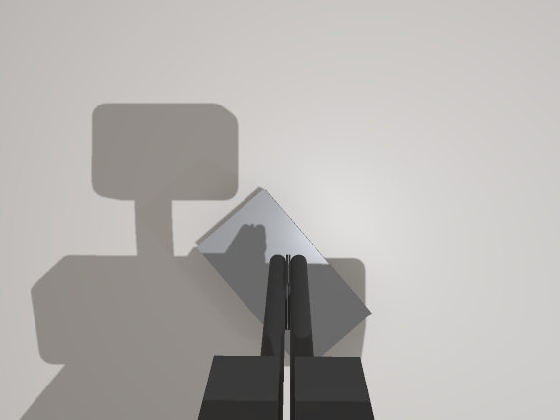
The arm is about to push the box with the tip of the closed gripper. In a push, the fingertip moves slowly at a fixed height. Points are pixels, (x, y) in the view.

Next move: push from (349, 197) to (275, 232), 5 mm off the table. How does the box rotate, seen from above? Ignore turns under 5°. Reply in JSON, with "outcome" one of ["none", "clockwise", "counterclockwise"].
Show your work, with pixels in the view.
In the view, it goes mostly left.
The center of mass is at (284, 276).
The push's line passes above the center of mass.
Pushing left, above the center of mass, turns it counterclockwise.
Answer: {"outcome": "counterclockwise"}
